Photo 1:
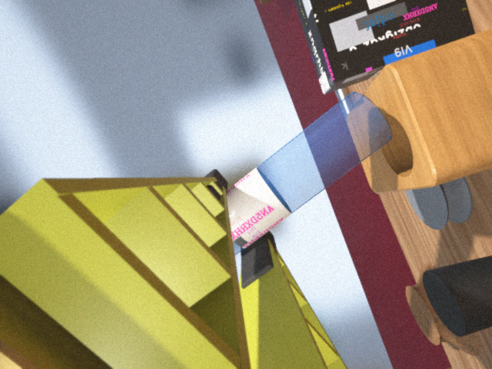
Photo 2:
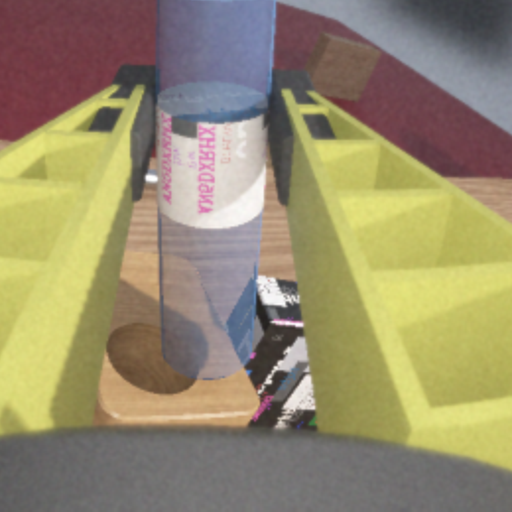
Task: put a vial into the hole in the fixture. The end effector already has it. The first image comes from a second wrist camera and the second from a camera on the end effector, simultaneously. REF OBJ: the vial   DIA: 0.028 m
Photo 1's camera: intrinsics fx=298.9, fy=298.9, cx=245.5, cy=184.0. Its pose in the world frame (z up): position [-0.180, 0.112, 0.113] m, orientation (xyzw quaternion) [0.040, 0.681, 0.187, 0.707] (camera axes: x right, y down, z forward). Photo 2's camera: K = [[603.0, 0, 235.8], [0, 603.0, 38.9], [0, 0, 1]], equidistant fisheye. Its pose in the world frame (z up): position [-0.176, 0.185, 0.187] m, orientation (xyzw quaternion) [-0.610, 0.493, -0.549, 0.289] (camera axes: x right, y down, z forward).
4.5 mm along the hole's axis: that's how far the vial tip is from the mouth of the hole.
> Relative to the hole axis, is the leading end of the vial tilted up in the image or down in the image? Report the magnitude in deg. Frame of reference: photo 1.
Up, 19.8 degrees

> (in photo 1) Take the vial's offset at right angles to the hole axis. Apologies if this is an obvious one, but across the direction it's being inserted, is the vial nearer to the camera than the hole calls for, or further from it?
further

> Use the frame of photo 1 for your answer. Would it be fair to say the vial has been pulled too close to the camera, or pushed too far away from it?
pushed

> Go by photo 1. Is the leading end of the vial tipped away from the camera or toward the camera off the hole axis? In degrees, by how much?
Toward, 4.5 degrees

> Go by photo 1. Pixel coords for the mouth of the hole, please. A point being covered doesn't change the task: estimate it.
(394, 146)

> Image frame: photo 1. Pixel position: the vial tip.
(372, 115)

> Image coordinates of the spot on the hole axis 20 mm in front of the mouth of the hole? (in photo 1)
(351, 160)

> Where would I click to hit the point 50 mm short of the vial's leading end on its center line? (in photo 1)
(284, 182)

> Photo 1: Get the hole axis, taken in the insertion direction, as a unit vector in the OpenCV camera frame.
[0.95, -0.31, -0.07]

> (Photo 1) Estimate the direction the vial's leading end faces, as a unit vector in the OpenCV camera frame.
[0.78, -0.61, -0.15]

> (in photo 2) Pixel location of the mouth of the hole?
(153, 357)

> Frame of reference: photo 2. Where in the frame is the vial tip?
(206, 349)

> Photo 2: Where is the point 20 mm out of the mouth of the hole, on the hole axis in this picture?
(175, 313)

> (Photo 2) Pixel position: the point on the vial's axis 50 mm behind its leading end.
(209, 219)

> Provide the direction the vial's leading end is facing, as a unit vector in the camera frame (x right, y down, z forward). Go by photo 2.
[-0.04, 0.96, 0.27]

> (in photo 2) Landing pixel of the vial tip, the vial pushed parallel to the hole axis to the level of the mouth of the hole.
(201, 358)

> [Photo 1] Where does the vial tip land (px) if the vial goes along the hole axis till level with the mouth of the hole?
(381, 112)

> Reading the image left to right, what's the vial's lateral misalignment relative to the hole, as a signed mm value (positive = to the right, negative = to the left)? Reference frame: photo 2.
+13.3 mm

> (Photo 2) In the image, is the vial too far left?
No
